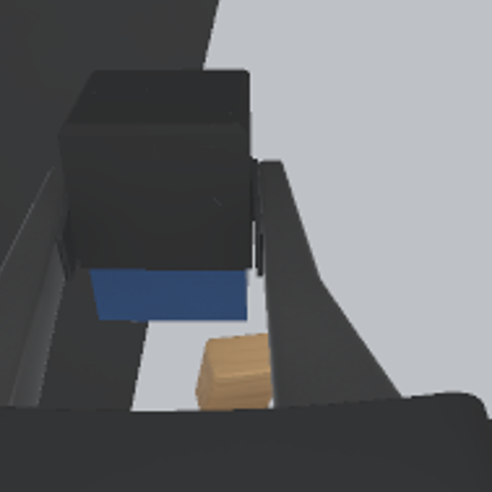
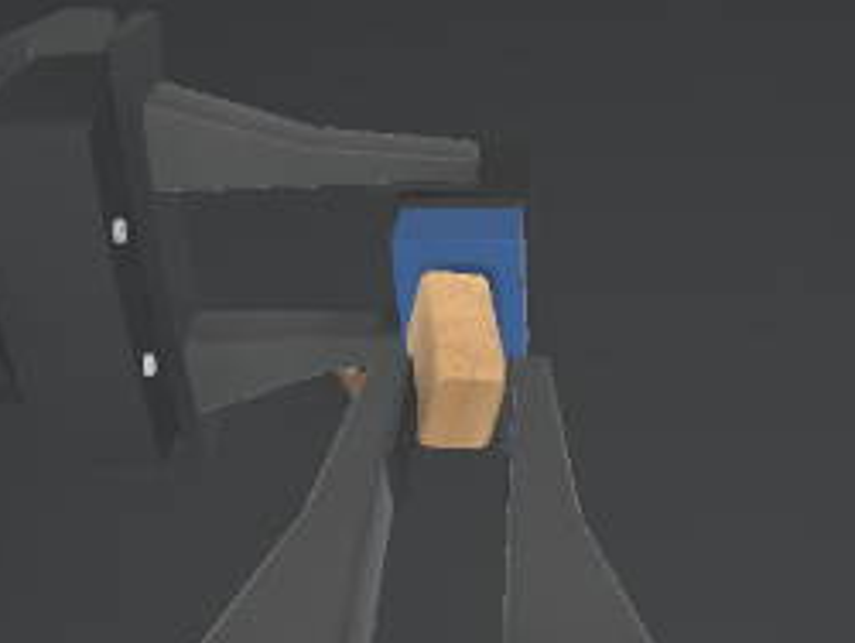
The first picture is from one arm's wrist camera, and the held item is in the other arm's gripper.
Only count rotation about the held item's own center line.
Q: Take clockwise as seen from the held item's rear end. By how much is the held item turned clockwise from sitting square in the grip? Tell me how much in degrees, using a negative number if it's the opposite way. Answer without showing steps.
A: 17
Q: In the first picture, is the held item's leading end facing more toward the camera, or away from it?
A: Toward
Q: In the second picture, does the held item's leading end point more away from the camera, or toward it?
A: Away
